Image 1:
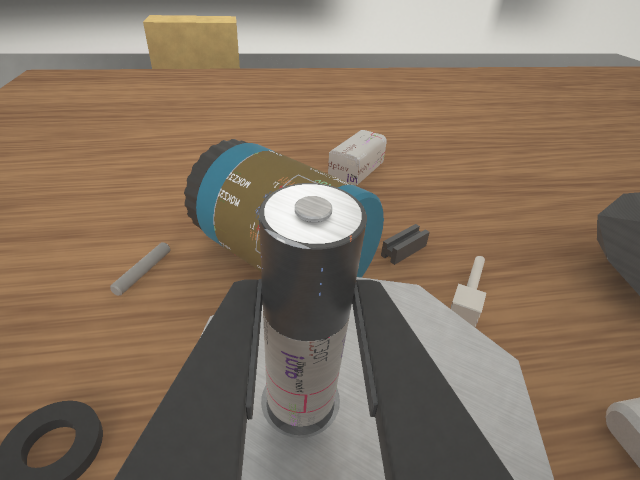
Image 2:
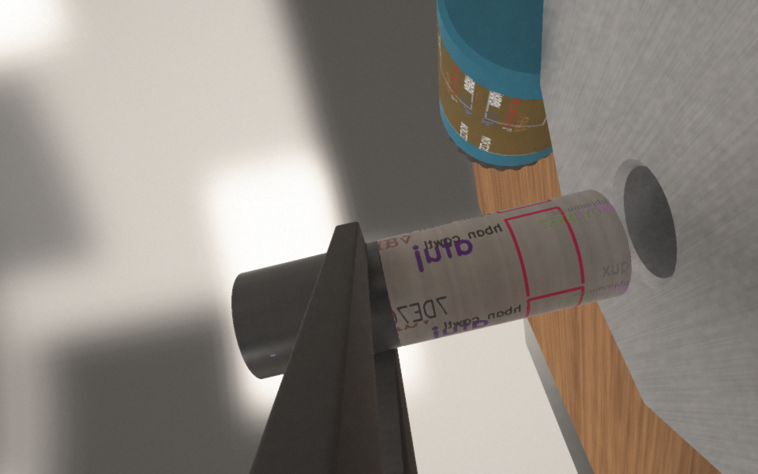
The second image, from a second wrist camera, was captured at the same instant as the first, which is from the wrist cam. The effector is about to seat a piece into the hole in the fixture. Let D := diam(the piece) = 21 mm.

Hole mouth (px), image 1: x=300, y=399
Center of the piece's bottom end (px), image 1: x=300, y=392
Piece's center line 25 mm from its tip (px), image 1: x=304, y=345
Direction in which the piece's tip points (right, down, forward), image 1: [-0.06, 0.75, 0.66]
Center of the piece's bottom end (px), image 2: x=603, y=242
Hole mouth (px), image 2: x=640, y=223
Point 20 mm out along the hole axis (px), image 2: x=537, y=244
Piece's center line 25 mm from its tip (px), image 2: x=475, y=272
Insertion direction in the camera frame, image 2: [0.97, -0.20, -0.10]
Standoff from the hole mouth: 8.3 mm
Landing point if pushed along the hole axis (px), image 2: x=648, y=233
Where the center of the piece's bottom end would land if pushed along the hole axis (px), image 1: x=300, y=407
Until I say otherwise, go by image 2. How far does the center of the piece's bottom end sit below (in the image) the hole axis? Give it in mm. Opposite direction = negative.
+2.1
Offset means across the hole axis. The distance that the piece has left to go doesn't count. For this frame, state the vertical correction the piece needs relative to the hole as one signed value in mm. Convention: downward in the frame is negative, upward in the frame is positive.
+2.1 mm
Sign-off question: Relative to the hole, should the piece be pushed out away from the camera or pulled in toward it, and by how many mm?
Out away from the camera, 2.2 mm
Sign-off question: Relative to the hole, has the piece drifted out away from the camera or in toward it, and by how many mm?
In toward the camera, 2.2 mm
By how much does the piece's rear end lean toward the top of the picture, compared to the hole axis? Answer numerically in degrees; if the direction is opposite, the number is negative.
-2
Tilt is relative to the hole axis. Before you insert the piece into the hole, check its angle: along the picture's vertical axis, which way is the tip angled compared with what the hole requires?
Up
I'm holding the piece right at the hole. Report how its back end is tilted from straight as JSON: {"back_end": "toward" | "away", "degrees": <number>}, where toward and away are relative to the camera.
{"back_end": "toward", "degrees": 4}
